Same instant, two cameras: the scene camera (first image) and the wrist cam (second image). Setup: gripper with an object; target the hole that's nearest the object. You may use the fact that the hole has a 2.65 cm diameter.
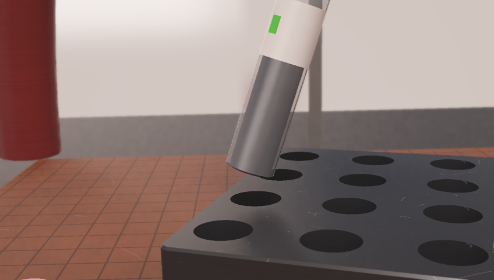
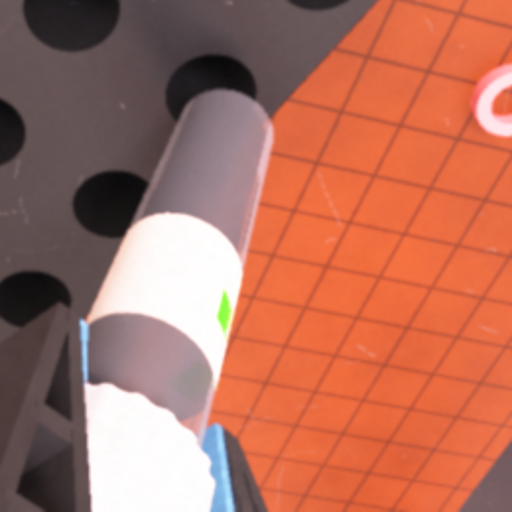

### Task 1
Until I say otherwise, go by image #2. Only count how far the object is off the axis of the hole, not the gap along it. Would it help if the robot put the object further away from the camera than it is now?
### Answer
No
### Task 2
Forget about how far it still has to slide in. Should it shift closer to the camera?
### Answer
Yes
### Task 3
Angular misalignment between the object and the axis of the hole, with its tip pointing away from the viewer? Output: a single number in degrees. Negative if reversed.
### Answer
8
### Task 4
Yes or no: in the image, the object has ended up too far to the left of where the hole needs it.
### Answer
No
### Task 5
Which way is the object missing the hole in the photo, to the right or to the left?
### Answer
It's missing it to the right.
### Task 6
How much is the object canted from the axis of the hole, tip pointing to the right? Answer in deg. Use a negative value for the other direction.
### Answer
17
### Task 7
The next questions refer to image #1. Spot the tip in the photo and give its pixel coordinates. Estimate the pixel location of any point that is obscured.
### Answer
[249, 169]
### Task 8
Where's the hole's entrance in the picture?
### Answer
[255, 198]
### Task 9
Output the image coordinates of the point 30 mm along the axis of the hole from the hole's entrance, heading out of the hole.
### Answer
[254, 141]
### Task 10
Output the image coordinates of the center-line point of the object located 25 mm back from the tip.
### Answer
[264, 123]
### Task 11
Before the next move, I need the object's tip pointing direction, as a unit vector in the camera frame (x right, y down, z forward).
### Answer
[-0.29, 0.94, 0.16]
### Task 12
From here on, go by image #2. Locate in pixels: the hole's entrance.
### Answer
[210, 94]
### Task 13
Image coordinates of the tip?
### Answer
[226, 129]
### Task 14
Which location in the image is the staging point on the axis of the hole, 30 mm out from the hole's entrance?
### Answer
[226, 155]
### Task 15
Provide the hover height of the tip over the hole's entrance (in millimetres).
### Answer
14.8 mm
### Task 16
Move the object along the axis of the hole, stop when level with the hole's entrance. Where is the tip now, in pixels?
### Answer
[218, 101]
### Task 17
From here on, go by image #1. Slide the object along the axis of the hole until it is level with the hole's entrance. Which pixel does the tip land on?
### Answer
[250, 197]
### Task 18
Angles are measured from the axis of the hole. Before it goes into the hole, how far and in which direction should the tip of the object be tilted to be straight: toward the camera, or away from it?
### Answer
3° away from the camera
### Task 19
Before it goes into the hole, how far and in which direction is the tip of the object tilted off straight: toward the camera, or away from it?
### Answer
3° toward the camera
